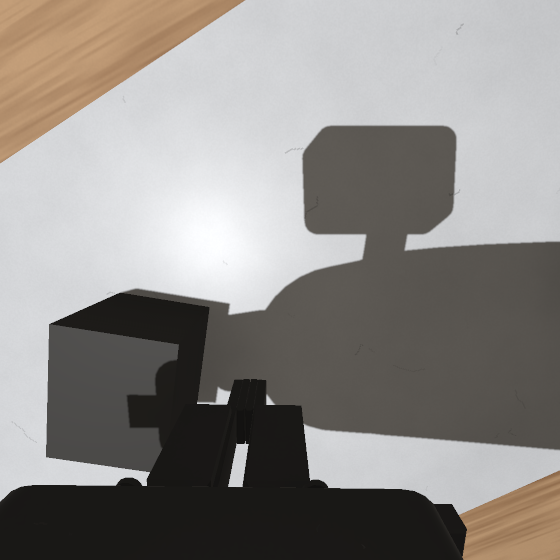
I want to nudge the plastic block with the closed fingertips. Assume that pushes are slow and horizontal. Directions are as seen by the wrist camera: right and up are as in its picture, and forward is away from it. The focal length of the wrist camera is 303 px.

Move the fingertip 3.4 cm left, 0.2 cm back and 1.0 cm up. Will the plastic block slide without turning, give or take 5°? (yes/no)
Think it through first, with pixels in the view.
The push goes from [250, 394] to [155, 369].
In the view, it goes mostly left.
The center of mass is at [139, 371]. Projected to the push's height, it's at [127, 383].
The push's line passes above the center of mass.
Pushing left, above the center of mass, turns it counterclockwise.
Answer: no
